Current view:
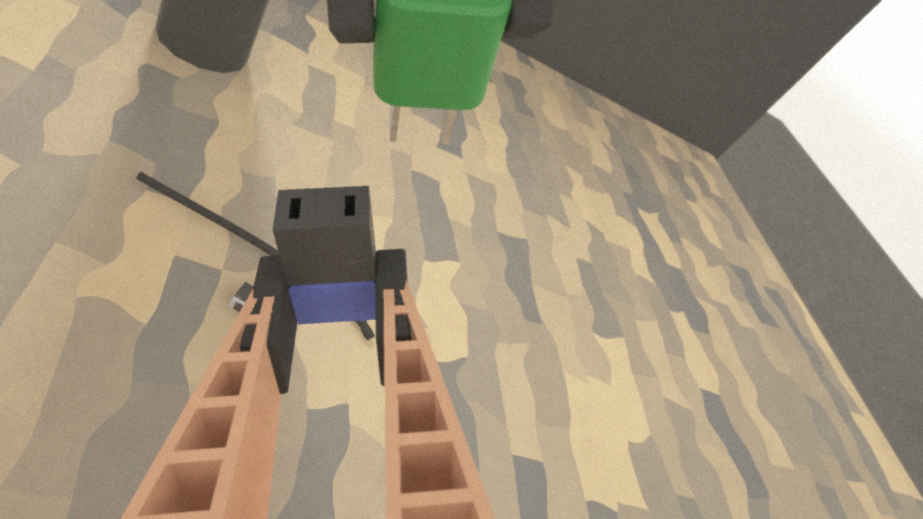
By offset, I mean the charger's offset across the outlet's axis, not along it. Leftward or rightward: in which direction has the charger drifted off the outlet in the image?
Rightward
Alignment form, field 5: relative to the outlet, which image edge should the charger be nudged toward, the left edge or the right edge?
Left edge
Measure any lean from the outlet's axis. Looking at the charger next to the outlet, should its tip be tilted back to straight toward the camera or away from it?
Its tip should be tilted back toward the camera.
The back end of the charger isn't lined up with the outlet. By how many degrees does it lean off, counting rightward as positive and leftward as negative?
+6°
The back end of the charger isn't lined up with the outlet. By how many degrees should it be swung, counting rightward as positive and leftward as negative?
-6°
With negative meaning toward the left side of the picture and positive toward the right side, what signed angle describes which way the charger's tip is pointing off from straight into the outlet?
-6°
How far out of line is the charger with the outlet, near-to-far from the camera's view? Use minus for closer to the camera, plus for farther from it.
+13.7 mm
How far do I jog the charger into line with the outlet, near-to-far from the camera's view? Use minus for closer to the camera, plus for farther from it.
-13.7 mm
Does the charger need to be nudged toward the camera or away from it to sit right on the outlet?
Toward it
